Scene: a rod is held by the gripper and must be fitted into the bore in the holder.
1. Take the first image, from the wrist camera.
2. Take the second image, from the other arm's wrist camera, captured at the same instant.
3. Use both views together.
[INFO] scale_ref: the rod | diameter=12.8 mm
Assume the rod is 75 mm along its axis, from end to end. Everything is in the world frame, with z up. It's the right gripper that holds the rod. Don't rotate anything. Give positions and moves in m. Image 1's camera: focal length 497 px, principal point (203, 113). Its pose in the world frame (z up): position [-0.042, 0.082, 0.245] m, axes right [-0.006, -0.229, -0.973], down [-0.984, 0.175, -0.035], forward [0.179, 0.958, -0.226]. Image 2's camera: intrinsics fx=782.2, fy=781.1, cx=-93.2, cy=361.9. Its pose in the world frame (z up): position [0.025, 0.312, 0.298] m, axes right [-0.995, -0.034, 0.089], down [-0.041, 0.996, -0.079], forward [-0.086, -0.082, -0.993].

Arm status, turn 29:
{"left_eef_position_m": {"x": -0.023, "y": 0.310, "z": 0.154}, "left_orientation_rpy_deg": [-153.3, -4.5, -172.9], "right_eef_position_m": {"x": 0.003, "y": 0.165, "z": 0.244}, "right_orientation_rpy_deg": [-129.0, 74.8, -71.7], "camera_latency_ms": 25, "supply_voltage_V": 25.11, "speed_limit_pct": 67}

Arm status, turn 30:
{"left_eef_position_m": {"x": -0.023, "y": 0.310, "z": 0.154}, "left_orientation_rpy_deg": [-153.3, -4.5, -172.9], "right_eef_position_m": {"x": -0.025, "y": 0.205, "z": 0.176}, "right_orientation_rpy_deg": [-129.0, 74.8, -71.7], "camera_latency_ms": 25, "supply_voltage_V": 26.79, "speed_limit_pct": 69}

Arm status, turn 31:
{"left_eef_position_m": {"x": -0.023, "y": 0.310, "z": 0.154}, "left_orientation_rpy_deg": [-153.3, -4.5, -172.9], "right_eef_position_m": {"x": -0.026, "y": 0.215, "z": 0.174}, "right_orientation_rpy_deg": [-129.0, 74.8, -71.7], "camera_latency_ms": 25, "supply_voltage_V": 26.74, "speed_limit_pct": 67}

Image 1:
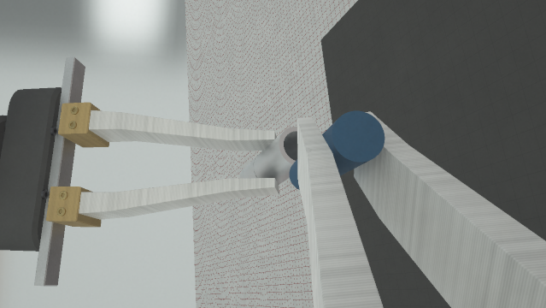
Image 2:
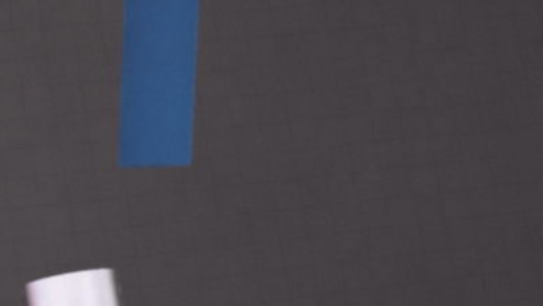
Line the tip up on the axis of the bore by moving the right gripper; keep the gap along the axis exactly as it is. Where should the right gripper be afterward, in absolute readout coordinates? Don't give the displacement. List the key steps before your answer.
Now at {"x": -0.026, "y": 0.215, "z": 0.174}
Move by {"x": 0.017, "y": 0.003, "z": -0.007}
x: -0.026 + 0.017 = -0.009
y: 0.215 + 0.003 = 0.218
z: 0.174 - 0.007 = 0.167
So: {"x": -0.009, "y": 0.218, "z": 0.167}
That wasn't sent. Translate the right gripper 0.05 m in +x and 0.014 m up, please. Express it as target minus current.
{"x": 0.050, "y": 0.000, "z": 0.014}
